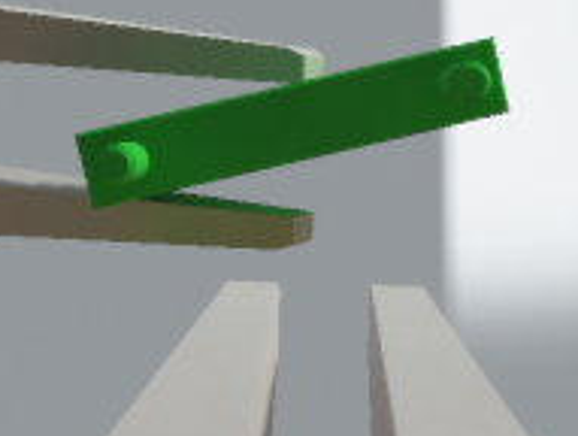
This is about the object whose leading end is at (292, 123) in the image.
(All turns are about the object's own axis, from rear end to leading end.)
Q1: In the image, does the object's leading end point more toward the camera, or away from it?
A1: toward
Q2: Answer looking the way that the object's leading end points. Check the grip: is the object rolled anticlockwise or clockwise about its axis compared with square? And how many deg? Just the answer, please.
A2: 16.6 degrees clockwise
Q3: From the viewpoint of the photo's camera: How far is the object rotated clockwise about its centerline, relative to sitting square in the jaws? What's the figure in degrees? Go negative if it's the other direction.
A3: -16.6
